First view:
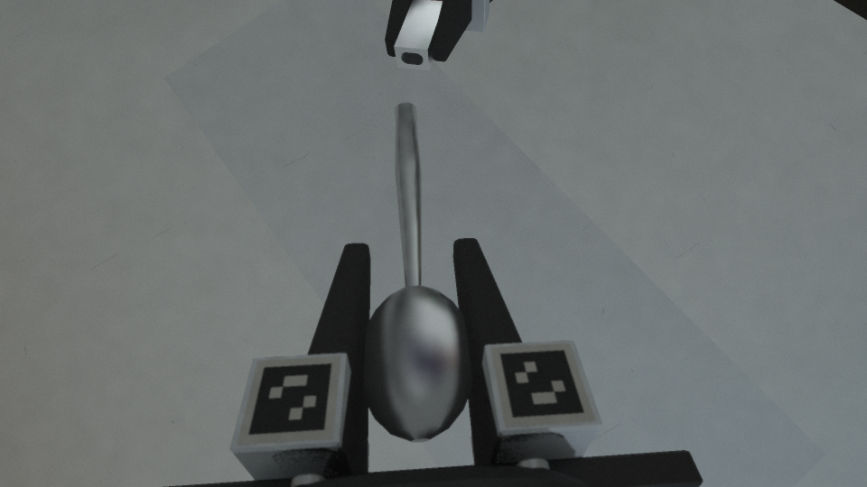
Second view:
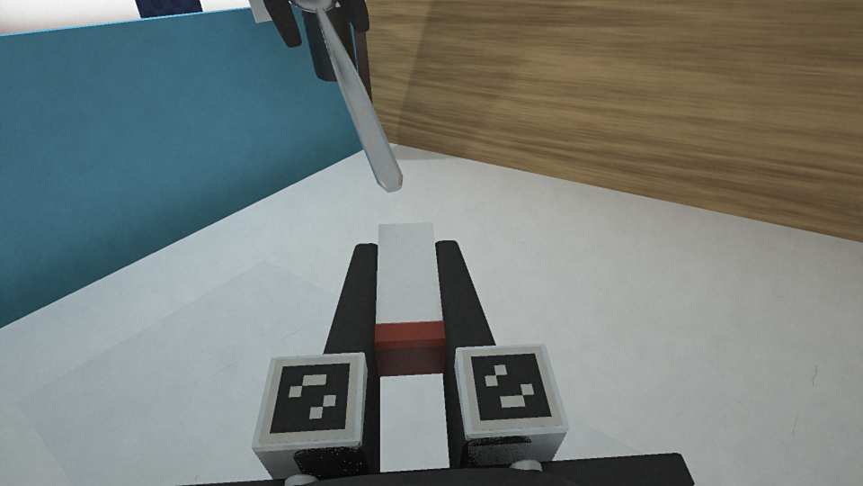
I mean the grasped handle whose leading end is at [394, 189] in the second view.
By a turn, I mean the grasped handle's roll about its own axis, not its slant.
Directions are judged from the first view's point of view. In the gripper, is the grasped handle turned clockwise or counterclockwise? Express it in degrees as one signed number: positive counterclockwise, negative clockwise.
5

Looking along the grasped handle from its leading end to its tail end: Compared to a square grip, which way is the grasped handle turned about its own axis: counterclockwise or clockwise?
Clockwise

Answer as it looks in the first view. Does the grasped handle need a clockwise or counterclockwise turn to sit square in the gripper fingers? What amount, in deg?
Clockwise, 5°

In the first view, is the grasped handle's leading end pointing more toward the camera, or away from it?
Away

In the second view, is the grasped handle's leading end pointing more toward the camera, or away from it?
Toward

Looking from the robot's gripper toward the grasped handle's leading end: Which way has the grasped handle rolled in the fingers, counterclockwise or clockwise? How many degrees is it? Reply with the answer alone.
Counterclockwise, 5°
